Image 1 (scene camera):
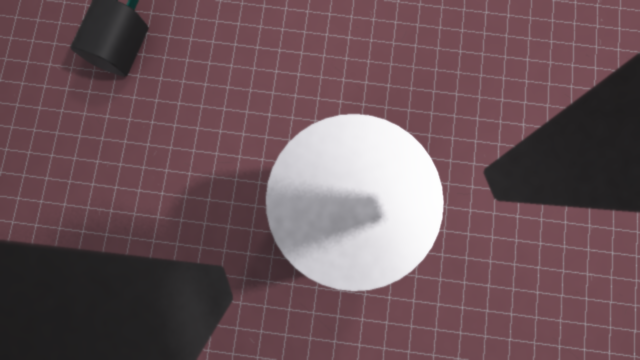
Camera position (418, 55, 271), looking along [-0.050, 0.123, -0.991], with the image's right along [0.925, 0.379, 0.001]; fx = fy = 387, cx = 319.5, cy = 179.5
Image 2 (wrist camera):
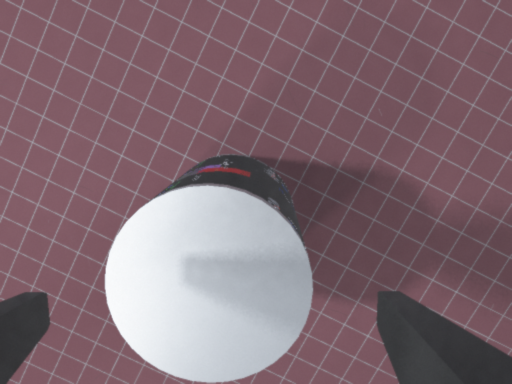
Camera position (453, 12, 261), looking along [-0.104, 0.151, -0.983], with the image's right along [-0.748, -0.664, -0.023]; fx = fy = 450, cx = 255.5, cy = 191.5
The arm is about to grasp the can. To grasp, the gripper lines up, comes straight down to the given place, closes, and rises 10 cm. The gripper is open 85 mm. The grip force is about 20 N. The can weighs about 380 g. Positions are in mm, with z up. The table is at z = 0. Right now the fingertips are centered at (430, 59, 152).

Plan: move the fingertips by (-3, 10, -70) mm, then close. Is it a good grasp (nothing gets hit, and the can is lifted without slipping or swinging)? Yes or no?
Yes

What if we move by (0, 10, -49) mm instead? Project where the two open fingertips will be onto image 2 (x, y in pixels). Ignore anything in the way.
(95, 269) and (325, 268)
